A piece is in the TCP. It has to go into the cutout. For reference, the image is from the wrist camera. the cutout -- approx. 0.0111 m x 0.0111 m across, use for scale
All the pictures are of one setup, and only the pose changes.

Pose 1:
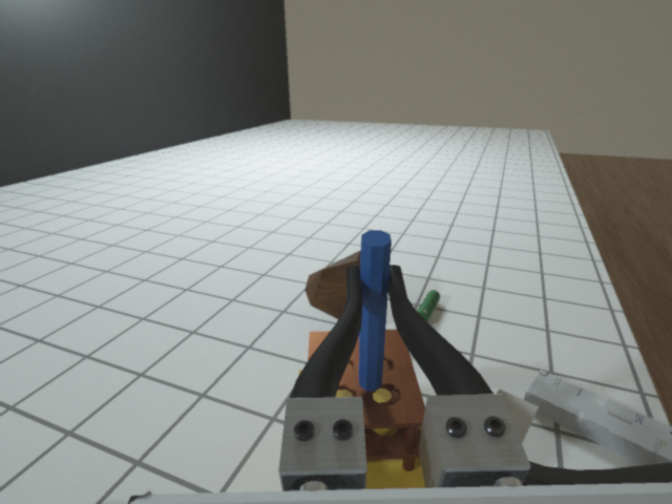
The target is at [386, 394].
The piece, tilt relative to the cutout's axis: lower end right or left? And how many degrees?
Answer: 1° left
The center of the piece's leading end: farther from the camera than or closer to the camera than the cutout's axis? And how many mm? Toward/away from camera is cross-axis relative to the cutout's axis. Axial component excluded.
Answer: 4.2 mm farther

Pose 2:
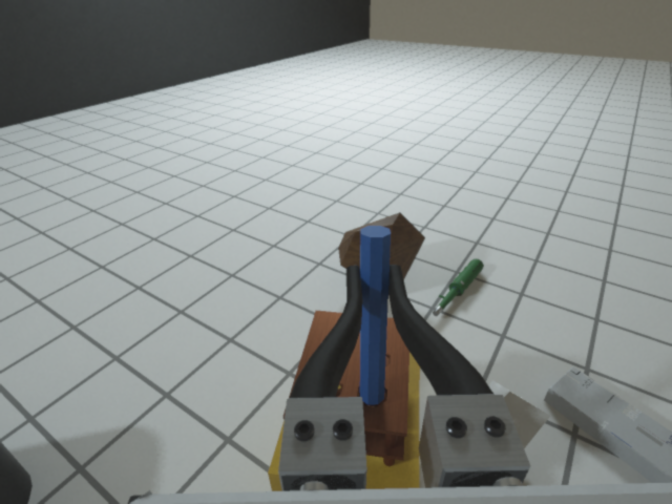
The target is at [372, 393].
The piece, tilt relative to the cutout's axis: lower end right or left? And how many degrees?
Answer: 1° right
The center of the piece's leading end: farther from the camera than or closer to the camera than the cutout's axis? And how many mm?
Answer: 1.6 mm closer

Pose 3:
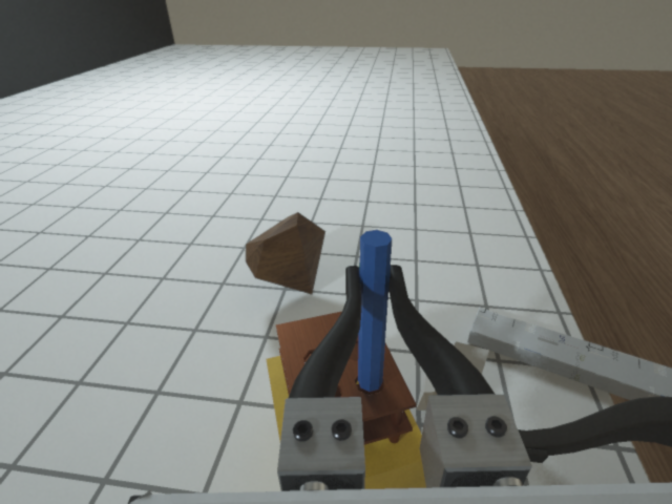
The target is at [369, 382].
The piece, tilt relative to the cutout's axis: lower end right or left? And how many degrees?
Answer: 0°
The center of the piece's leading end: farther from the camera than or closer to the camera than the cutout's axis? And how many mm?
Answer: 0.3 mm closer

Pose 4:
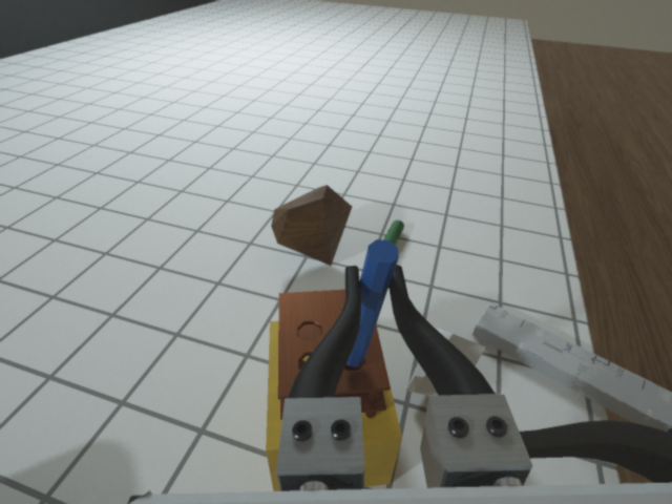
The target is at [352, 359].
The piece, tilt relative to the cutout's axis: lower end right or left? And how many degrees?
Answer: 5° left
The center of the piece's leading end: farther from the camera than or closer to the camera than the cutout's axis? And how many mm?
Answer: 0.6 mm closer

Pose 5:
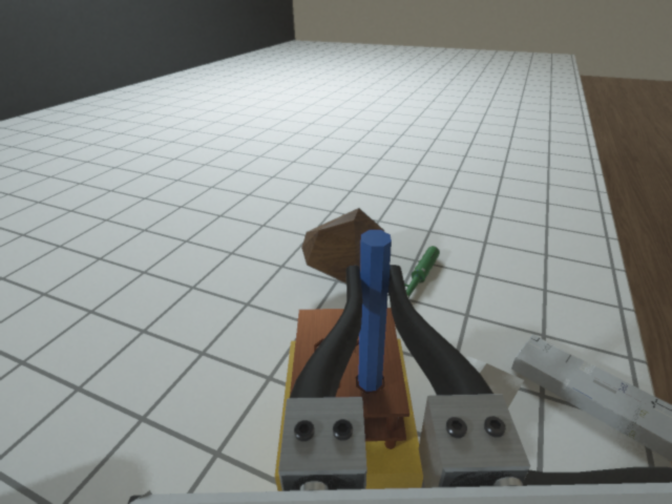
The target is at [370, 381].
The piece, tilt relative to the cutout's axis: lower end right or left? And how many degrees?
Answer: 0°
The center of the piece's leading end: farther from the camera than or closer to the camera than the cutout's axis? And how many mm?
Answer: 0.0 mm

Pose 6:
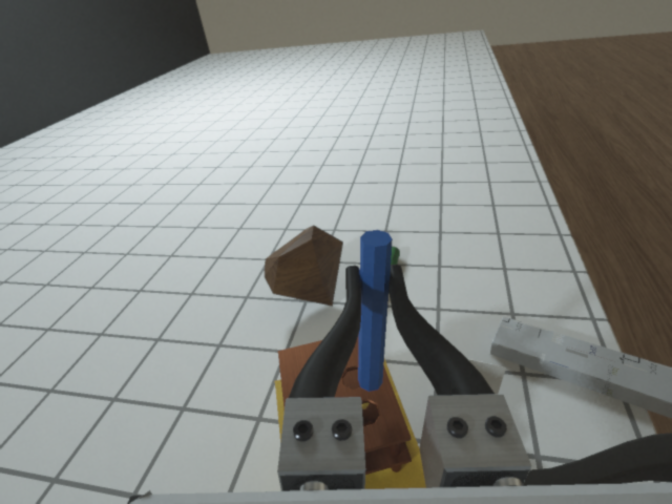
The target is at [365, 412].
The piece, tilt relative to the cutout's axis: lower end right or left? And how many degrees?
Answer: 6° left
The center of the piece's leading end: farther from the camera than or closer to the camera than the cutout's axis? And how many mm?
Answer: 8.1 mm farther
